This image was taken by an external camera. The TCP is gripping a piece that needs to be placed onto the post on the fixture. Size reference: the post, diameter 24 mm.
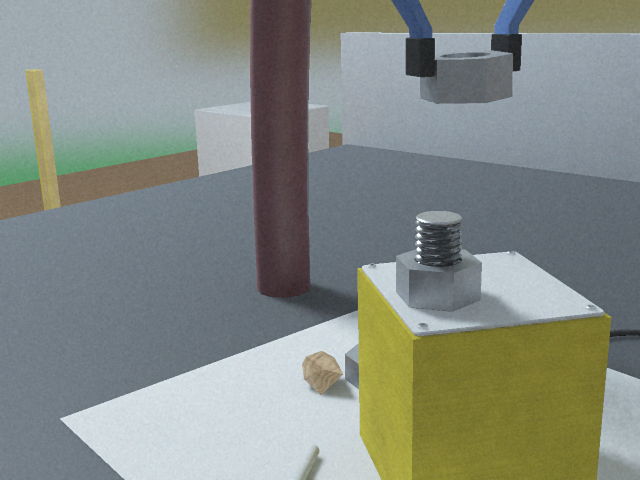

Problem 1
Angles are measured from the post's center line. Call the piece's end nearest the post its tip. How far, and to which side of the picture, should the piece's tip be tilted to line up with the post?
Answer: 2° to the left
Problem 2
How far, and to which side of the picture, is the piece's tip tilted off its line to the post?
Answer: 2° to the right
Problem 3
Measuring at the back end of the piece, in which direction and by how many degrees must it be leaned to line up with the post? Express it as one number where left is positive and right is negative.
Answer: -2°
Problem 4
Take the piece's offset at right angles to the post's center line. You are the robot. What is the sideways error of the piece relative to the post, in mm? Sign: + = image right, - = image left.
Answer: +12 mm
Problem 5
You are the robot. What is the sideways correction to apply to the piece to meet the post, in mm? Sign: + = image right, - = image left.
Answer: -12 mm
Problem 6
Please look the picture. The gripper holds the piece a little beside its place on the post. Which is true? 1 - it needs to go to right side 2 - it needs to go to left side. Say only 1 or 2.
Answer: 2
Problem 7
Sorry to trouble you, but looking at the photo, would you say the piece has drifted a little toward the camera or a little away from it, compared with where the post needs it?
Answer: away
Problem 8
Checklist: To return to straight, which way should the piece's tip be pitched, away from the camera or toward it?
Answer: The tip should be pitched 2° toward the camera.
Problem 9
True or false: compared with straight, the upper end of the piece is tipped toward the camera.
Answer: True
